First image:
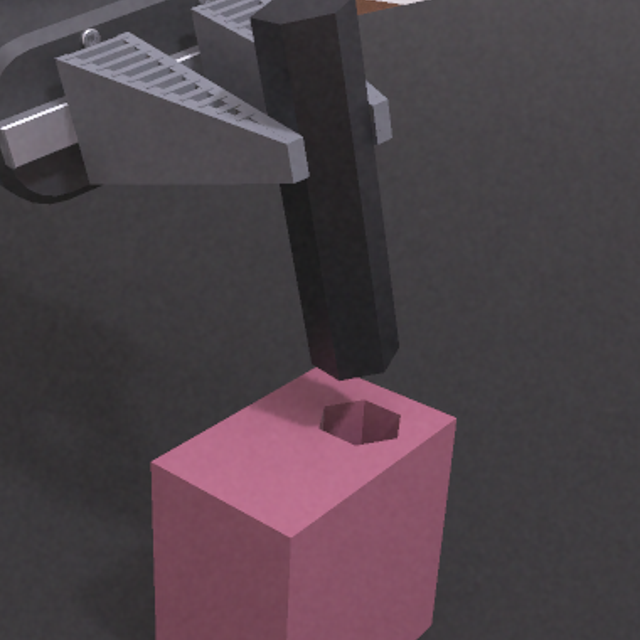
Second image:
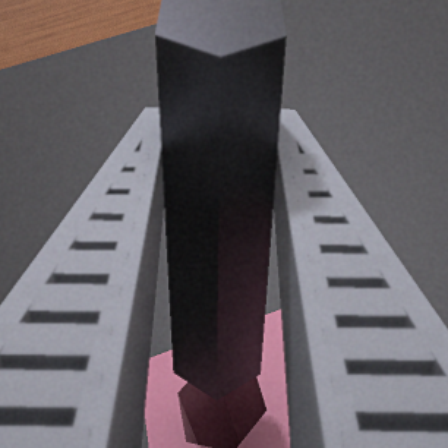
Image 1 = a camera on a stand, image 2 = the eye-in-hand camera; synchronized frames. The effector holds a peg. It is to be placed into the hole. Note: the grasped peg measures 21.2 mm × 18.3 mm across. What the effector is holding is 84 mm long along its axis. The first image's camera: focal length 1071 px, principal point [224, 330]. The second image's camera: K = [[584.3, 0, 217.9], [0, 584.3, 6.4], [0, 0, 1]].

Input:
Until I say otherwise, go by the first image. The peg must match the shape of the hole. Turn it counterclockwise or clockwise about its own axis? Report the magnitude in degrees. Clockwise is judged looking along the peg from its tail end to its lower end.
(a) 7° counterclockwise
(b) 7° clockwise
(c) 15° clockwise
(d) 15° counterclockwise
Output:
d
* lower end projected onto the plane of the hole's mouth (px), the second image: [234, 399]
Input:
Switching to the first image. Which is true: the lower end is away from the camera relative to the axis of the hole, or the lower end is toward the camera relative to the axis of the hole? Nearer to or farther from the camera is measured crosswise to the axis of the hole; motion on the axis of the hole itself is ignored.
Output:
toward
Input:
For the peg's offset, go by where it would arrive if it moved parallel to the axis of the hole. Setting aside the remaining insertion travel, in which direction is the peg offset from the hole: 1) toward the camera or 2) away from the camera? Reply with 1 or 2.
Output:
1
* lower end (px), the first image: [355, 355]
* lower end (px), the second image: [217, 348]
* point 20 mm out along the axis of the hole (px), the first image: [365, 350]
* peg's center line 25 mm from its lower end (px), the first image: [341, 264]
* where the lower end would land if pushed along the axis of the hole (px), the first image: [350, 425]
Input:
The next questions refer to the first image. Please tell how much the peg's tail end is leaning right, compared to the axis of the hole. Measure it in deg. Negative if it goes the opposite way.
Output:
-10
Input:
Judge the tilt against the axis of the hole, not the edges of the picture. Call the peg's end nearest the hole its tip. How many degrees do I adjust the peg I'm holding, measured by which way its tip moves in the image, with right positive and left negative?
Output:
-10°
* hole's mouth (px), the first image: [360, 421]
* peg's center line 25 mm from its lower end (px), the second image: [218, 273]
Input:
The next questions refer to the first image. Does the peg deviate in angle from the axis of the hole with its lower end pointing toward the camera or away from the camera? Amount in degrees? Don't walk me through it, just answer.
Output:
6° away
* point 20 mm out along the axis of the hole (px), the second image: [202, 349]
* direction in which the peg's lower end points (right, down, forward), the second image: [-0.01, 0.87, 0.49]
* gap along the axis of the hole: 19.6 mm
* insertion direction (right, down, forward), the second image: [0.20, 0.87, 0.45]
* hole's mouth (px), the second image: [221, 401]
